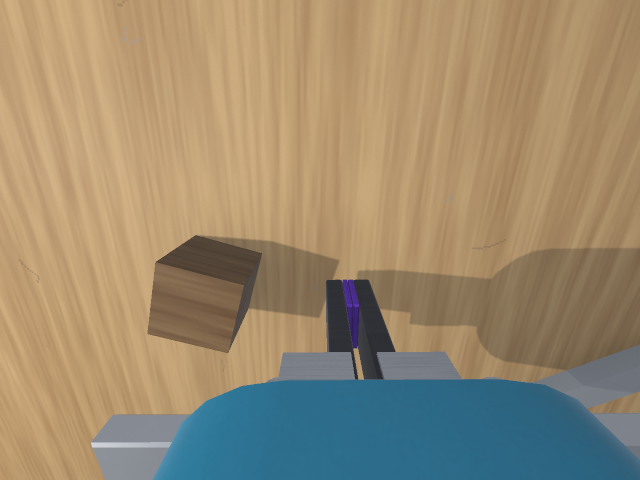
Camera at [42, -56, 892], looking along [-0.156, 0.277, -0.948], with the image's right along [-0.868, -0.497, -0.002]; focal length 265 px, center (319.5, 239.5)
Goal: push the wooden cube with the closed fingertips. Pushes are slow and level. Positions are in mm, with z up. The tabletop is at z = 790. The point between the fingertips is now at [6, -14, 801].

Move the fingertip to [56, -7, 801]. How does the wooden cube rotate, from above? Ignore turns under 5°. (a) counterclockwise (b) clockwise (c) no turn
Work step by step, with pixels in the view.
The push goes from [347, 298] to [221, 253].
In the view, it goes mostly left.
The center of mass is at [210, 289]. Projected to the push's height, it's at [213, 286].
The push's line passes above the center of mass.
Pushing left, above the center of mass, turns it counterclockwise.
Answer: a

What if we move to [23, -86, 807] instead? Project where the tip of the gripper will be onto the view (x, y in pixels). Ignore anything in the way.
[431, 87]

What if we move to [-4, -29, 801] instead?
[389, 279]
